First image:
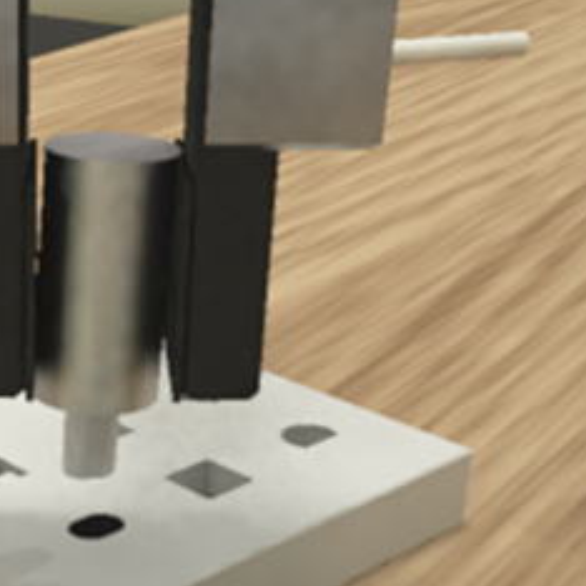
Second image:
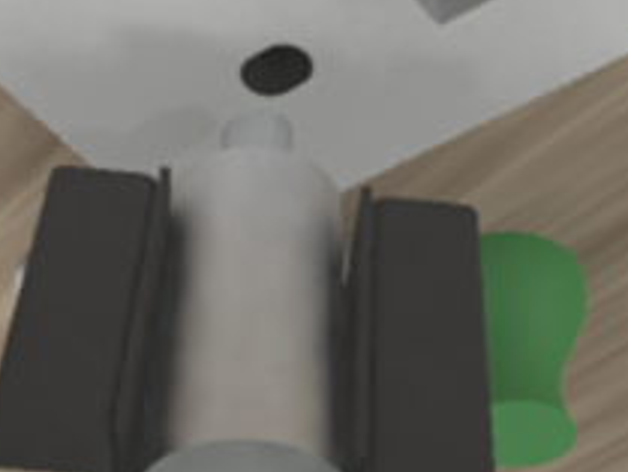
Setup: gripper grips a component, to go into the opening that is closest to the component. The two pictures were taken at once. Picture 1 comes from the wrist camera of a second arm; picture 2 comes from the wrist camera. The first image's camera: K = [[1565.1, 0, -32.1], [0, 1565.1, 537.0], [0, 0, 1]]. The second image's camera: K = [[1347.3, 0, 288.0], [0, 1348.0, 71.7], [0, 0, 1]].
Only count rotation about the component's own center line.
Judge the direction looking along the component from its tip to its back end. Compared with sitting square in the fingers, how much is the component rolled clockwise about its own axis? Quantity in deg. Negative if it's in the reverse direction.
17.1
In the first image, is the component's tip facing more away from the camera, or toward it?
Away
